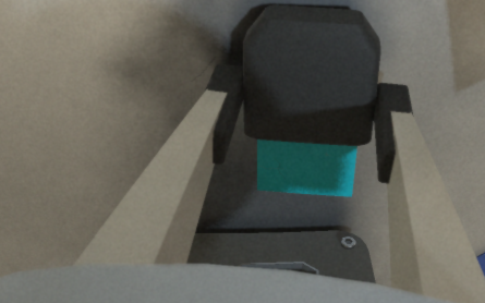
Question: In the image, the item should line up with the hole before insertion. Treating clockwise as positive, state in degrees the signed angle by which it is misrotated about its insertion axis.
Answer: +9°
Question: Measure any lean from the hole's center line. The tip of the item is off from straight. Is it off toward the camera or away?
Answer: toward
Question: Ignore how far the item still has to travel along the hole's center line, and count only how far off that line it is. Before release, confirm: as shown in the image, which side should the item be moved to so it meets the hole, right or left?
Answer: Left
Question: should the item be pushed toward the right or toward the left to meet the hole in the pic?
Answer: toward the left
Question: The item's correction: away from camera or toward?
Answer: Toward the camera.
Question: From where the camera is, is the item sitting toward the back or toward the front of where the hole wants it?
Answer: back
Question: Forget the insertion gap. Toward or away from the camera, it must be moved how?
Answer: Toward the camera
